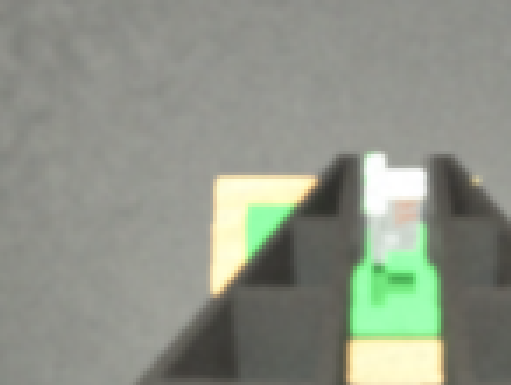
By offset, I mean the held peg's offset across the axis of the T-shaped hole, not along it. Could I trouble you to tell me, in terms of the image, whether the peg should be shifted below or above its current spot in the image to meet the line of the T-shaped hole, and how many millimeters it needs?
Below, 4.0 mm
